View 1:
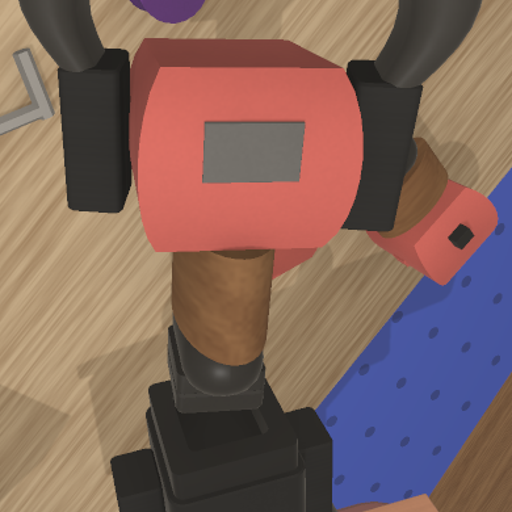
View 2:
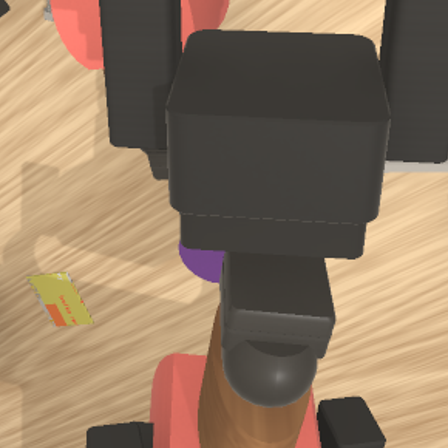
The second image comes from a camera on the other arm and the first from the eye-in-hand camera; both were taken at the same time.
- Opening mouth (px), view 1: (218, 412)
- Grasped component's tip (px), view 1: (212, 384)
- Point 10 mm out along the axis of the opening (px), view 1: (215, 378)
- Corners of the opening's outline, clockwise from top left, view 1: (170, 394), (243, 376), (270, 431), (189, 452)
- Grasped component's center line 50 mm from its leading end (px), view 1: (226, 160)
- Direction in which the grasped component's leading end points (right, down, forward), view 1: [-0.03, 0.94, 0.35]
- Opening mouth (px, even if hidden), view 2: (272, 200)
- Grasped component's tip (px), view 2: (279, 276)
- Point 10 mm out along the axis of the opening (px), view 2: (270, 248)
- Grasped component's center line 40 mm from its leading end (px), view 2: (243, 423)
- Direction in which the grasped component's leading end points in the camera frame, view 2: [0.13, -0.84, -0.52]
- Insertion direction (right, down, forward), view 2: [-0.01, -0.88, -0.47]
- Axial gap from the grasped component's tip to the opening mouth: 12.5 mm
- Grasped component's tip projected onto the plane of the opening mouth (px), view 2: (282, 216)
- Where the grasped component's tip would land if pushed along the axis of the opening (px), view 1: (216, 427)
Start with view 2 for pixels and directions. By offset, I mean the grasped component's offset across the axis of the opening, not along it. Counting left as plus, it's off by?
-1.7 mm
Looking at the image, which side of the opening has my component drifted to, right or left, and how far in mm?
Right, 1.7 mm
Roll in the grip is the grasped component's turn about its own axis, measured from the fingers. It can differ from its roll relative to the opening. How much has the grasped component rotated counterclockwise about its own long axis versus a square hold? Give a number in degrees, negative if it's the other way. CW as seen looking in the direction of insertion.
13
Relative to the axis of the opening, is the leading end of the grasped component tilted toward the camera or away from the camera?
Toward
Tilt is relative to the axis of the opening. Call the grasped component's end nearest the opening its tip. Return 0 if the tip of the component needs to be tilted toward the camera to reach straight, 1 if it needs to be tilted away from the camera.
1
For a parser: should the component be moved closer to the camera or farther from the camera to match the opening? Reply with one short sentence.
It should be moved farther from the camera.
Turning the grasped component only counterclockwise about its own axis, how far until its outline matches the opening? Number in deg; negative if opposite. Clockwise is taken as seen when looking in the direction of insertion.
6
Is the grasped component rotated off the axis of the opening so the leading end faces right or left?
Right
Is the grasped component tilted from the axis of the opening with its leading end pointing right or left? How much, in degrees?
Right, 8°
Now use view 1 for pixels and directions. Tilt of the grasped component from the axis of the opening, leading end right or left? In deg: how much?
Left, 7°
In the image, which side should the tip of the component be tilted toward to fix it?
Right
